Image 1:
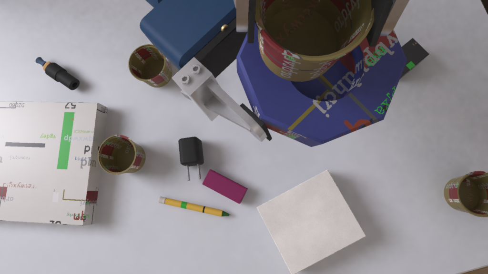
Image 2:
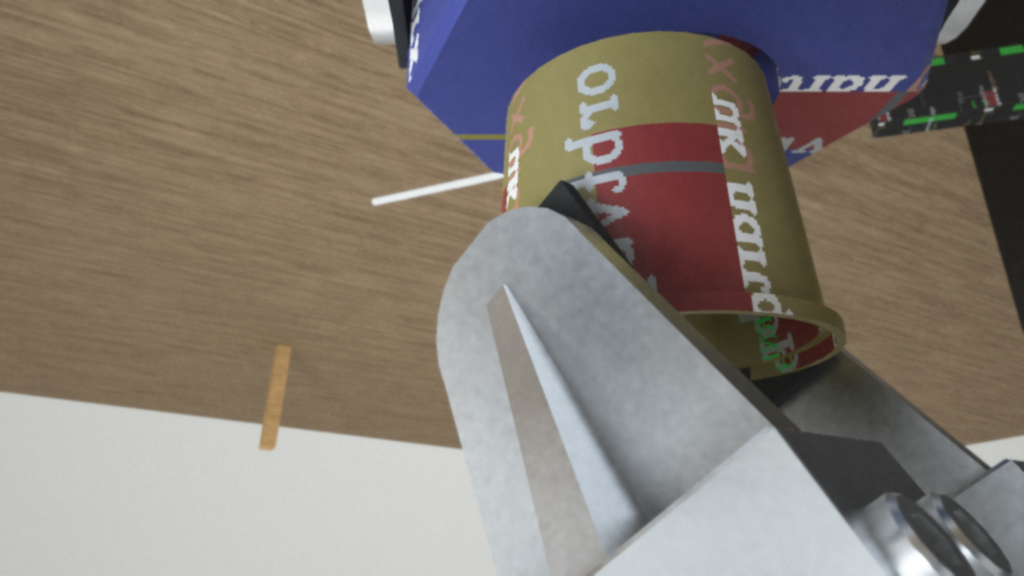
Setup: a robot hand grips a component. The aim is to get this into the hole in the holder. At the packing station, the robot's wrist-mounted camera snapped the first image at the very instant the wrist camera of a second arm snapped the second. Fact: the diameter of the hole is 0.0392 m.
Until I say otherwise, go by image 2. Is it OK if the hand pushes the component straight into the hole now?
No. Swing the component's back end 2 degrees to the left and 3 degrees further from the camera, pivoting on its leading end. Move the component 4 mm to the right and 16 mm further from the camera. Then push it straight in.
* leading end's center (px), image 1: [298, 43]
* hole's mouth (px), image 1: [324, 62]
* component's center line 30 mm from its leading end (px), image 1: [310, 10]
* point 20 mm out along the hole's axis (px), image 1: [336, 48]
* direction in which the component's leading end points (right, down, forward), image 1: [0.00, 0.14, 0.99]
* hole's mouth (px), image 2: [657, 104]
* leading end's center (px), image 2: [633, 116]
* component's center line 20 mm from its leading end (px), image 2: [645, 244]
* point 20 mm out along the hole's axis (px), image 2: [664, 215]
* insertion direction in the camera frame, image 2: [0.00, -0.96, 0.27]
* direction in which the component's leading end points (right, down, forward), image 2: [-0.03, -0.95, 0.32]
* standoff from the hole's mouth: 11 mm
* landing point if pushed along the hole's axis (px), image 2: [630, 52]
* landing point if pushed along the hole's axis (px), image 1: [294, 51]

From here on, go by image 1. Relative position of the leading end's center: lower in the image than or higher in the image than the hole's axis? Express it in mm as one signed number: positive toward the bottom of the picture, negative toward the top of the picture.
-6

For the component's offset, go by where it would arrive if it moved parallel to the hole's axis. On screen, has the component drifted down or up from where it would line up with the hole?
Up
